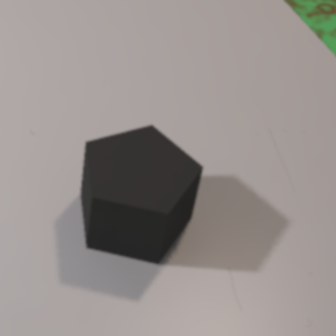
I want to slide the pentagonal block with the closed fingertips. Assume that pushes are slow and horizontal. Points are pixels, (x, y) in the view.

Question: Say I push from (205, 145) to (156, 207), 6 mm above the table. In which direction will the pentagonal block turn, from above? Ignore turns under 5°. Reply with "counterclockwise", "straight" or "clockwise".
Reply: clockwise

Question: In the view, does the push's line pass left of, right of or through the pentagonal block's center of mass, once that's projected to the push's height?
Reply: Right of it

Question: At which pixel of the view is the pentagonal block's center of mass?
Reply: (135, 194)

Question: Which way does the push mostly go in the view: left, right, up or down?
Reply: down
